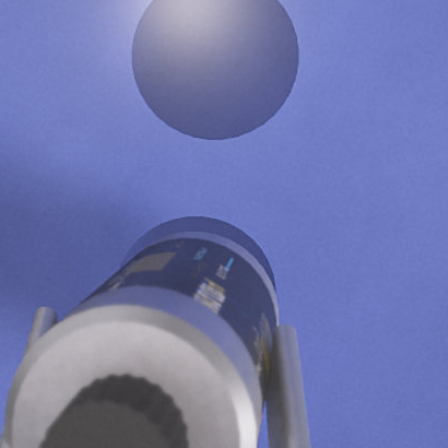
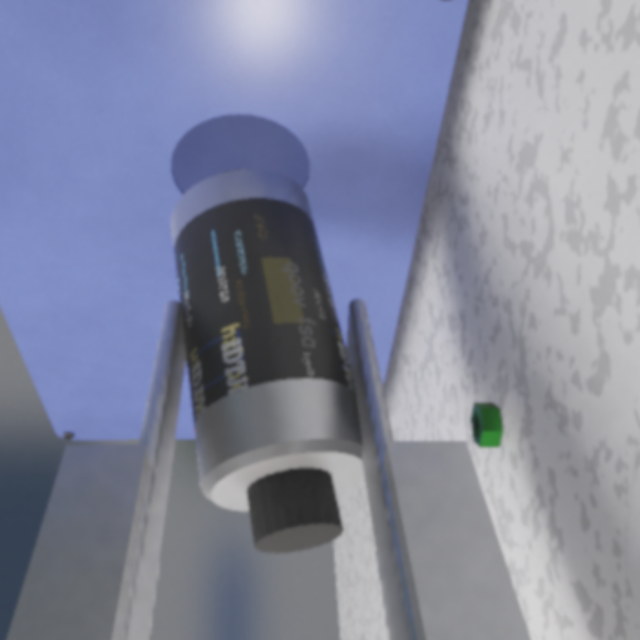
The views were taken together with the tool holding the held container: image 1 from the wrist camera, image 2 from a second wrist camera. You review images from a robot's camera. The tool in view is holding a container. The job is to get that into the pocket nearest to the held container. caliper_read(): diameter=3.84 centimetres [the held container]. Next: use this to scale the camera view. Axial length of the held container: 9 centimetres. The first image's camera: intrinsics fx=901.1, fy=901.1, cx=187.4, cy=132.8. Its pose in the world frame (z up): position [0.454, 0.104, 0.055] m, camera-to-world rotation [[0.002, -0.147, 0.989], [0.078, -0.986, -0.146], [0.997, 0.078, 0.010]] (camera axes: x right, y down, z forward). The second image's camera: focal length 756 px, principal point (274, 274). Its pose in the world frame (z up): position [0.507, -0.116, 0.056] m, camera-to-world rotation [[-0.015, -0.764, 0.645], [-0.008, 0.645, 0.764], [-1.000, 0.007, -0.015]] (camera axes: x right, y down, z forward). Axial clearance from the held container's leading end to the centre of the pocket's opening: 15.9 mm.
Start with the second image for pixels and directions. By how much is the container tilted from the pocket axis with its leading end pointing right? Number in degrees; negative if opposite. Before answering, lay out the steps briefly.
Leading end at (239, 211)
50 mm back along its center line: (268, 371)
If it were straight, that would be at (236, 363)
The difference has a component of 32.6 px right
At about 4.22 px/mm, that's 32.6 / 4.22 = 7.7 mm
Its tail end leans asin(7.7 / 50) = 9° that way, so its leading end points left
Answer: -9
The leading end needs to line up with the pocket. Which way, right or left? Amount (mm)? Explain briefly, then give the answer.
Leading end at (239, 211), pocket at (240, 170)
Gap along the axis ≈ 15.9 mm
Pushed straight in, it lands at (240, 172)
Its miss has a component of 0.1 px right
Scale that way ≈ 3.45 px/mm
Offset = 0.1 / 3.45 = 0.0 mm
Answer: 0.0 mm
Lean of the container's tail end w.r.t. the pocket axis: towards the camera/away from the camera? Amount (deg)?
away, 5°
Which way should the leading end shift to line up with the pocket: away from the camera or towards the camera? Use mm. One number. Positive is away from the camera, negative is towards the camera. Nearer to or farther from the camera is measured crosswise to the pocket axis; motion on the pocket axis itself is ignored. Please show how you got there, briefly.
The second image: leading end at (239, 211), pocket at (240, 170)
The first image: leading end at (196, 312), pocket at (195, 294)
Let g be the gap along the axis, d the offset away from the second image's camera, and s the offset to the right in the second image
s ≈ 0.0 mm
In the second image it looks 11.4 mm out along the axis: 0.67 g + 0.74 d = 11.4
In the first image it looks 4.0 mm out along the axis: 0.32 g - 0.94 d - 0.13 s = 4.0
Solving: g = 15.8 mm, d = 1.1 mm
Answer: -1.1
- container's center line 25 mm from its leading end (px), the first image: (179, 341)
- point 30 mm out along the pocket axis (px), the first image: (196, 339)
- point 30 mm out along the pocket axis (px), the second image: (239, 246)
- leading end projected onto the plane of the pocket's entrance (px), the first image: (195, 290)
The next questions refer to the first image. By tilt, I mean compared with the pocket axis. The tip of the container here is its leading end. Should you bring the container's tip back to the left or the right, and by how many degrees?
The left, 8°
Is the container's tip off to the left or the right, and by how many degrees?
The right, 8°
